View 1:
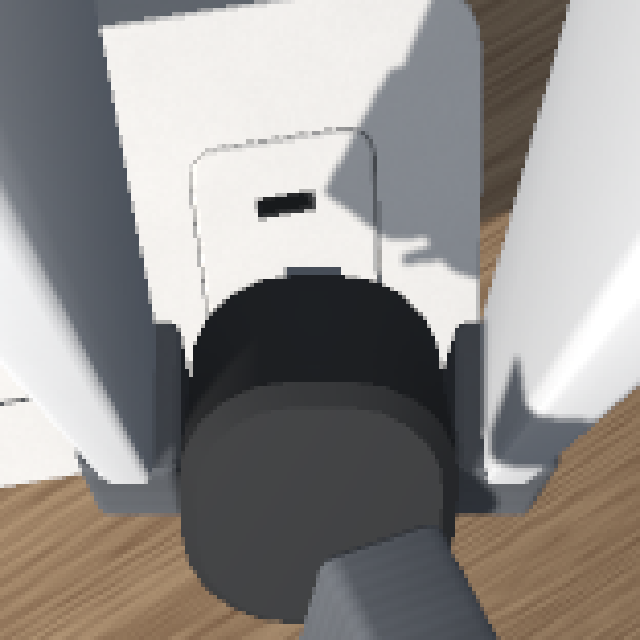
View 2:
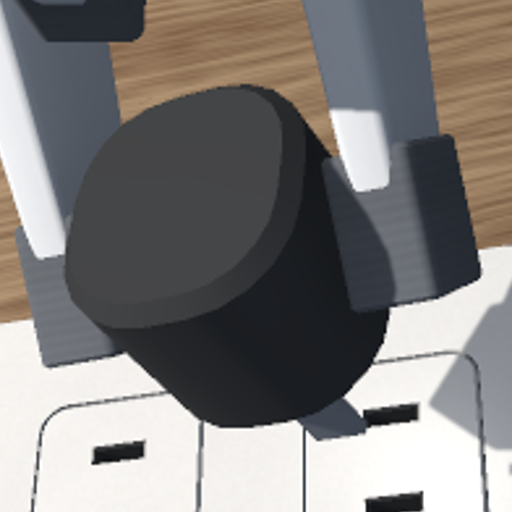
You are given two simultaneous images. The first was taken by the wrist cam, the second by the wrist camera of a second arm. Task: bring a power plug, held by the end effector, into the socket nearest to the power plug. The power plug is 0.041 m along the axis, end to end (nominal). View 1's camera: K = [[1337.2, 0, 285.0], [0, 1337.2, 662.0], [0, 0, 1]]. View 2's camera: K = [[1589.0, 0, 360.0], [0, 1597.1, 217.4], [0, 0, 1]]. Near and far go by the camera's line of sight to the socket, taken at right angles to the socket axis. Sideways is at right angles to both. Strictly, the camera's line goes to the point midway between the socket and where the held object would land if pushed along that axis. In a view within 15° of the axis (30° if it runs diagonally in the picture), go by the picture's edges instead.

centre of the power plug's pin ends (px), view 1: (312, 321)
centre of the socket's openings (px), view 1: (290, 252)
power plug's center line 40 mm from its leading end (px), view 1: (318, 514)
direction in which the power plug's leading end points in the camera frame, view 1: [0.00, -0.66, 0.75]
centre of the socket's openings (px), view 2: (392, 459)
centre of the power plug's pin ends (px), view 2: (346, 384)
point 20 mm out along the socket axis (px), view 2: (355, 382)
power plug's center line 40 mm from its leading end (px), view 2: (180, 198)
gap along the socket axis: 19.8 mm
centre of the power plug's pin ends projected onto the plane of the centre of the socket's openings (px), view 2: (384, 460)
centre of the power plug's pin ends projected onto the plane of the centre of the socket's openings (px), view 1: (282, 253)
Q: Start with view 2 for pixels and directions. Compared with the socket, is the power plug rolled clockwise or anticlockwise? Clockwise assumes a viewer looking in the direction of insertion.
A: clockwise
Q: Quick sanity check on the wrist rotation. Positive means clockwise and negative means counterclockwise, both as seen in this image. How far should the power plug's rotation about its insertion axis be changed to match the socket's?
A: -5°
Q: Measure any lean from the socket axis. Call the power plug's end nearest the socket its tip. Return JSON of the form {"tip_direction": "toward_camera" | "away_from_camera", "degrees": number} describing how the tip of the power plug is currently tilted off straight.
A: {"tip_direction": "toward_camera", "degrees": 4}
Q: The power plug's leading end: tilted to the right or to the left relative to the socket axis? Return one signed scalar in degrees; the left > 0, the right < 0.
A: -9
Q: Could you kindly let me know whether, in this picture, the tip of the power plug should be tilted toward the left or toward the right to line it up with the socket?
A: The tip should be tilted toward the left.
